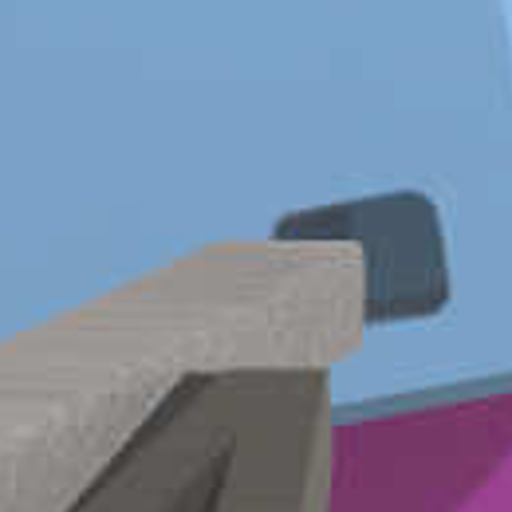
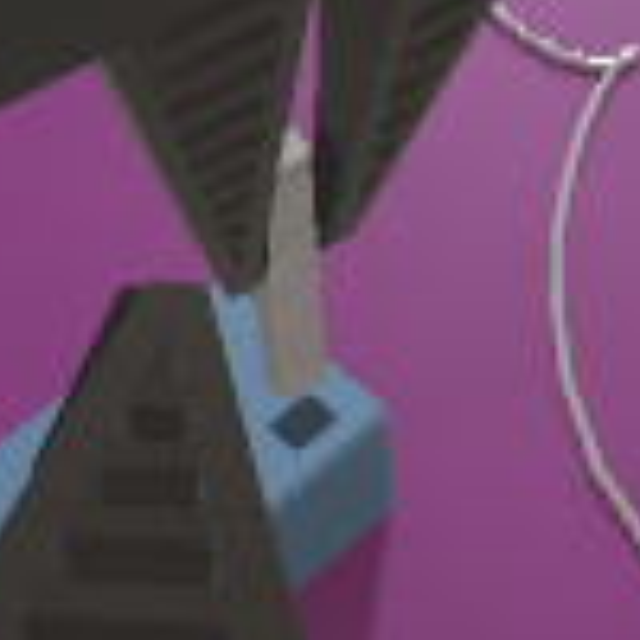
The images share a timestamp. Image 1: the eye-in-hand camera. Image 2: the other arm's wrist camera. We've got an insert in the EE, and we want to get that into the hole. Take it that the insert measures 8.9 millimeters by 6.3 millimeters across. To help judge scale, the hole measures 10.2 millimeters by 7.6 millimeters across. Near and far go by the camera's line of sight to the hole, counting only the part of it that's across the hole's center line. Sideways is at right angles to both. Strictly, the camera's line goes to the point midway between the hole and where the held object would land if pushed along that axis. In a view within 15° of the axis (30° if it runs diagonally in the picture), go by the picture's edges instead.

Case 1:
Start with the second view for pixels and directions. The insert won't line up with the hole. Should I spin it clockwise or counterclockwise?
Spin it 11° counterclockwise.
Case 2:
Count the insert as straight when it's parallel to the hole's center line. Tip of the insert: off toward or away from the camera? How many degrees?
Away, 2°
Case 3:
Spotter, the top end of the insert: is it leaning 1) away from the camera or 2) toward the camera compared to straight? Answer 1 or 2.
2
